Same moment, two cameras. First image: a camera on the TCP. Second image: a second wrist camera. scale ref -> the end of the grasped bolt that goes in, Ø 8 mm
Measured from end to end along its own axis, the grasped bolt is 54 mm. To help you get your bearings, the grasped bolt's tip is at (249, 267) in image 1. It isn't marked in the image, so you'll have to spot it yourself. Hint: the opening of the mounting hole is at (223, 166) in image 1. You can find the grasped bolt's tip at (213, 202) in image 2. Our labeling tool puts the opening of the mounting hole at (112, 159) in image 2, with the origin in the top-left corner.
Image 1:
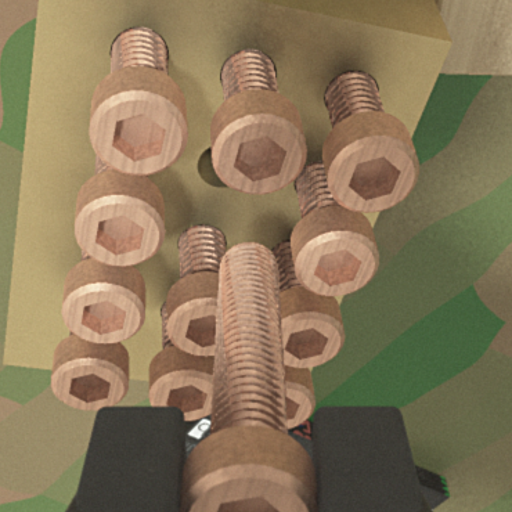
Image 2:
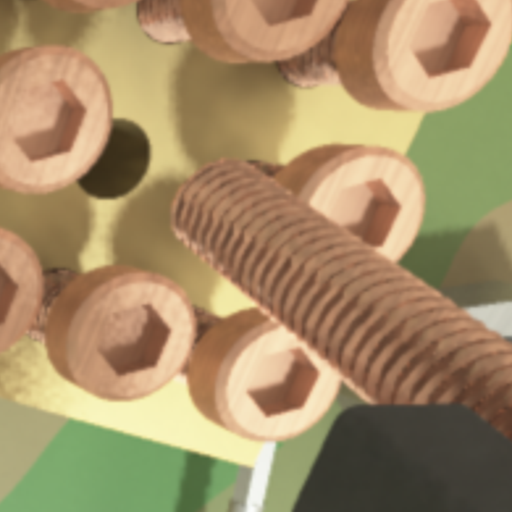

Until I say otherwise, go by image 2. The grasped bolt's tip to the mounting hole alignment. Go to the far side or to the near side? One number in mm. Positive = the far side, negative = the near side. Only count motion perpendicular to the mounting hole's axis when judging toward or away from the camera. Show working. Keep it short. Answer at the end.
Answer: Image 2: tip at (213, 202), mounting hole at (112, 159)
Image 1: tip at (249, 267), mounting hole at (223, 166)
Let g be the gap along the axis, d the offset away from image 2's camera, and s the offset downward in image 2
s ≈ 2.5 mm
In image 2 it looks 8.9 mm out along the axis: 0.39 g + 0.92 d - 0.02 s = 8.9
In image 1 it looks 13.6 mm out along the axis: 0.57 g - 0.14 d - 0.81 s = 13.6
Solving: g = 27.0 mm, d = -1.7 mm
=> 1.7
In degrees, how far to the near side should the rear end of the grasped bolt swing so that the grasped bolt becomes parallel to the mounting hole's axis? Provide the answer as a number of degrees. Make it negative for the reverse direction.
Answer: 6
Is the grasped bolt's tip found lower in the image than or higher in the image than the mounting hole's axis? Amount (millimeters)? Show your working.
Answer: Tip at (213, 202), mounting hole at (112, 159)
Gap along the axis ≈ 27.1 mm
Pushed straight in, it lands at (90, 182)
Its miss has a component of 25.6 px toward the bottom of the picture
Scale that way ≈ 10.2 px/mm
Offset = 25.6 / 10.2 = 2.5 mm
=> Lower, 2.5 mm
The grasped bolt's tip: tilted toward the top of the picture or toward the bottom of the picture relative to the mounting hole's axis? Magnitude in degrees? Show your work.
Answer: Tip at (213, 202)
30 mm back along its center line: (424, 364)
If it were straight, that would be at (440, 238)
The difference has a component of 132.1 px toward the bottom of the picture
At about 16.36 px/mm, that's 132.1 / 16.36 = 8.1 mm
Its rear end leans asin(8.1 / 30) = 16° that way, so its tip points toward the top of the picture
=> Up, 16 degrees
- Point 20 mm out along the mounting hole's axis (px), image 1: (231, 248)
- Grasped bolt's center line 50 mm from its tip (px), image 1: (249, 498)
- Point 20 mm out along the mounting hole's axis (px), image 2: (202, 169)
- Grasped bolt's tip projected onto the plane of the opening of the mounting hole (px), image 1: (236, 152)
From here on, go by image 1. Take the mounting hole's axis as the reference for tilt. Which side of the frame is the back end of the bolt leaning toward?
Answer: Left
